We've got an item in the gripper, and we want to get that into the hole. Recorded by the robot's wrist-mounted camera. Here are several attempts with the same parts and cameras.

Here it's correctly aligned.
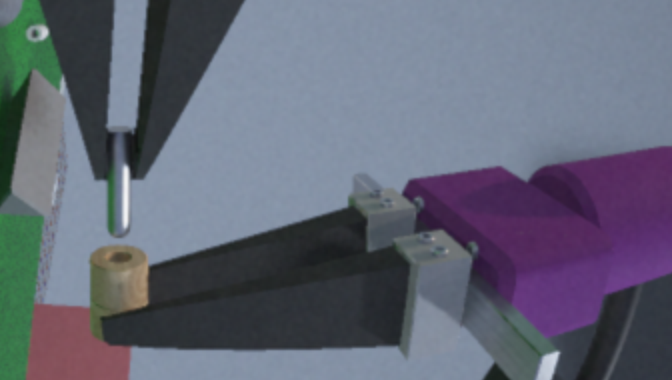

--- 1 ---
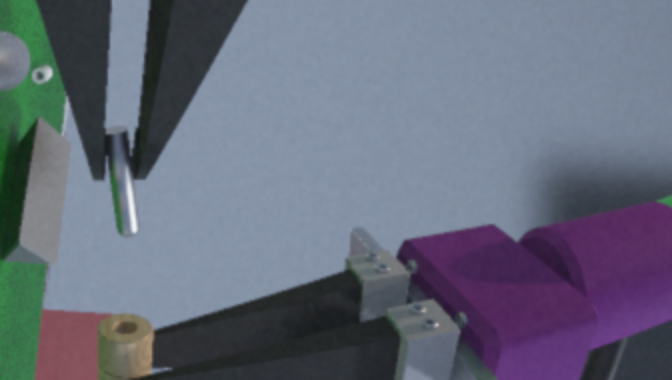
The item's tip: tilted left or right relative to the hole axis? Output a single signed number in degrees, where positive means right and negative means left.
7
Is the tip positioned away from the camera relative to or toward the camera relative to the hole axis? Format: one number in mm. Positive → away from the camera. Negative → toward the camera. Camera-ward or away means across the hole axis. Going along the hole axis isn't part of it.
1
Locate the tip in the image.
(129,236)
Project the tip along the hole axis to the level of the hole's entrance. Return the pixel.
(127,325)
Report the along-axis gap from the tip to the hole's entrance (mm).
29 mm

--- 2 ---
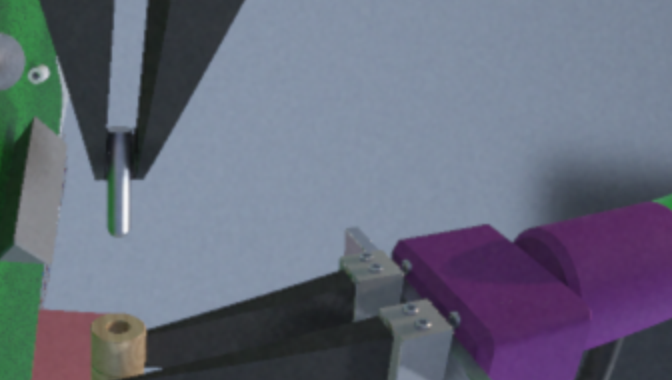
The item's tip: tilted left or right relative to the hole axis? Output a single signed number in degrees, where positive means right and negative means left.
0
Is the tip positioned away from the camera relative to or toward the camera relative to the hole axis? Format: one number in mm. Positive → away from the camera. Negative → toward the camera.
0
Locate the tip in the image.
(118,237)
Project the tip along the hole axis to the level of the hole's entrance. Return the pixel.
(118,326)
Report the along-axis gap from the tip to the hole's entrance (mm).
29 mm

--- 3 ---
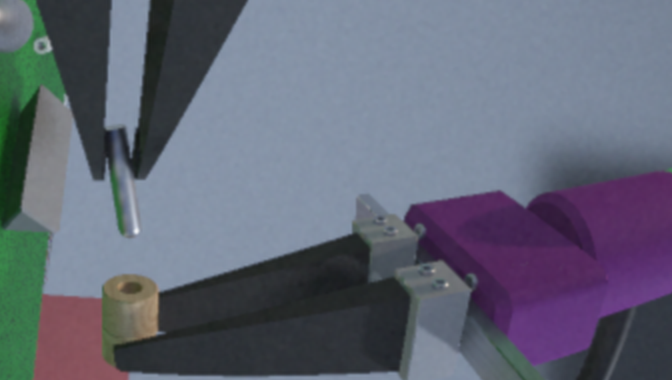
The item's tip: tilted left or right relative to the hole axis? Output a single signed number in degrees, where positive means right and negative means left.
9
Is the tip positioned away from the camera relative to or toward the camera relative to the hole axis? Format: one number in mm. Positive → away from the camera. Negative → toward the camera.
-3
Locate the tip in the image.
(131,237)
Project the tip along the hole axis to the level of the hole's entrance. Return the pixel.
(130,292)
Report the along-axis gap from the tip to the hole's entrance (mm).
17 mm

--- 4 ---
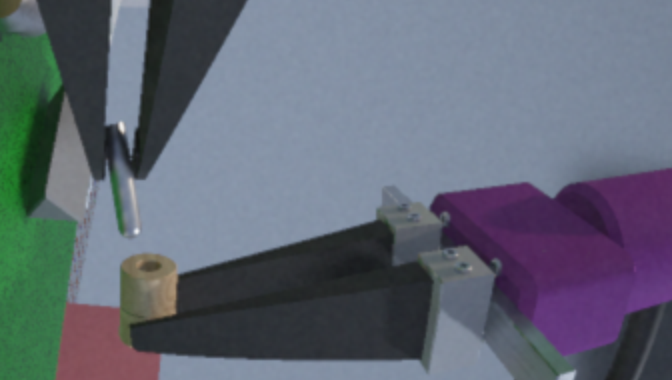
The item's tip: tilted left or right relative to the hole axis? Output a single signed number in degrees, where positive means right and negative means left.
10
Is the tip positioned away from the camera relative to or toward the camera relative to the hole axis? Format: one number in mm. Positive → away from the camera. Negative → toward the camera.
-7
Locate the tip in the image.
(132,238)
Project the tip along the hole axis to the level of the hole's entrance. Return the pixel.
(131,277)
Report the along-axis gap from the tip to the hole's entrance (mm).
12 mm

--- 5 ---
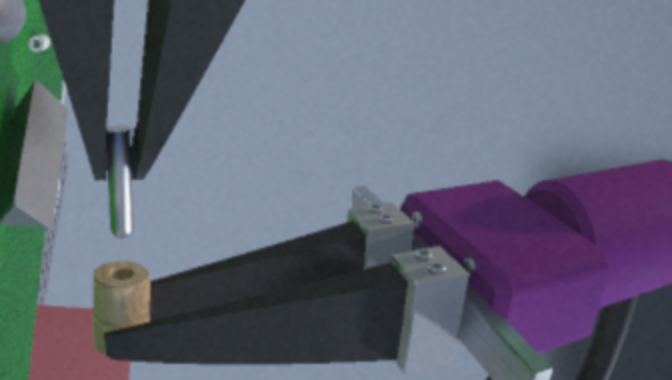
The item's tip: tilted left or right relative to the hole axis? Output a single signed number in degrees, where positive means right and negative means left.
2
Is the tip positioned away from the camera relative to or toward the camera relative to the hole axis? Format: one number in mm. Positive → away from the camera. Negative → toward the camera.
-1
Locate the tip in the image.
(122,237)
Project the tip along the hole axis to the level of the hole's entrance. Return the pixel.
(121,275)
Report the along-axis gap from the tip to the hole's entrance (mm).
12 mm

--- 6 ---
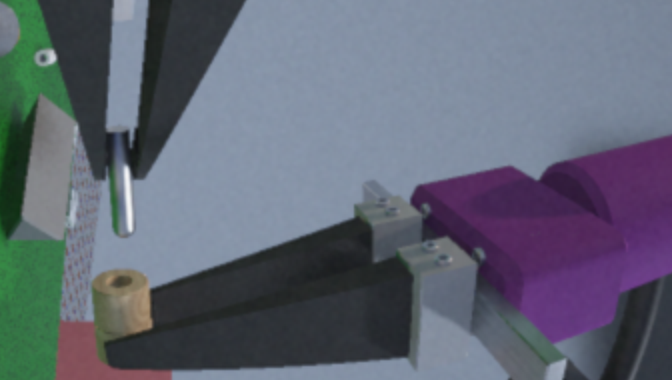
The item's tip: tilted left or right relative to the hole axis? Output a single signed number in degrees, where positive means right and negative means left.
0
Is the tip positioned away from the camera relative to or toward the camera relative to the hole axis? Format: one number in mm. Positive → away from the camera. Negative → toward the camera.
1
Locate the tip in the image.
(124,236)
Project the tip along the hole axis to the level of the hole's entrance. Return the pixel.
(127,278)
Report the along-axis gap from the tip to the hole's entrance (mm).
12 mm

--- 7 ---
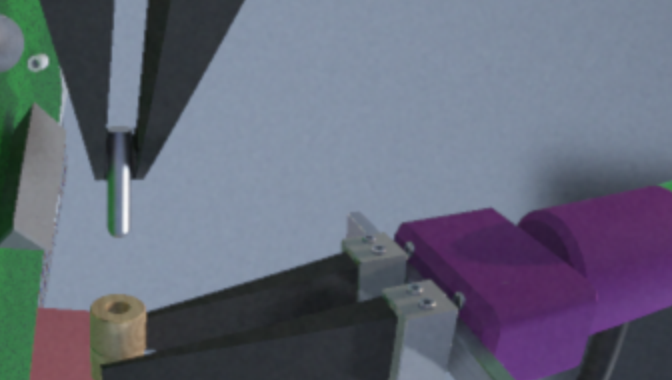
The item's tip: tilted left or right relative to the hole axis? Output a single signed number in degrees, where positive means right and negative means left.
0
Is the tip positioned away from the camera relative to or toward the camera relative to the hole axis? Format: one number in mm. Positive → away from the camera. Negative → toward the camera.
0
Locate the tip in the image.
(118,237)
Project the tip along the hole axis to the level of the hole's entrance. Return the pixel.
(118,307)
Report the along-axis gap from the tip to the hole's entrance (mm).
22 mm
